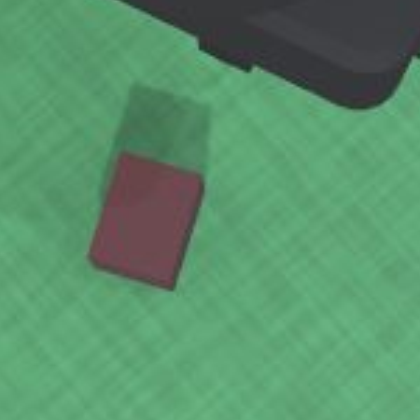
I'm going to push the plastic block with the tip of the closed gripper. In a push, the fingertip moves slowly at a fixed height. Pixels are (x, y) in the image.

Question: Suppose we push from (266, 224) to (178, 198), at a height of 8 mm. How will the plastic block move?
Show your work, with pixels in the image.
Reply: In the image, it goes mostly left.
The center of mass is at (147, 222).
The push's line passes above the center of mass.
Pushing left, above the center of mass, turns it counterclockwise.
Answer: It slides, and turns counterclockwise by about 35° (seen from above).
